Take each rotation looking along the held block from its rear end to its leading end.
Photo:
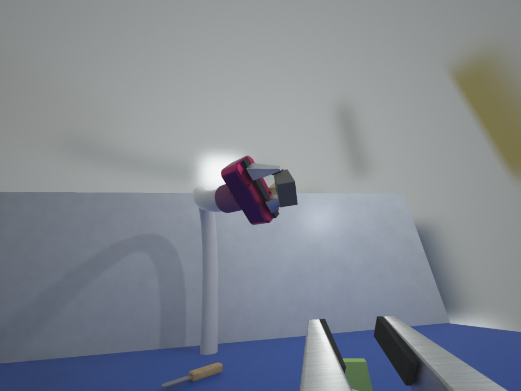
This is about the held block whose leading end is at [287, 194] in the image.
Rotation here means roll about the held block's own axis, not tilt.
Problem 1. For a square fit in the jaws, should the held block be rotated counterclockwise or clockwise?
Clockwise
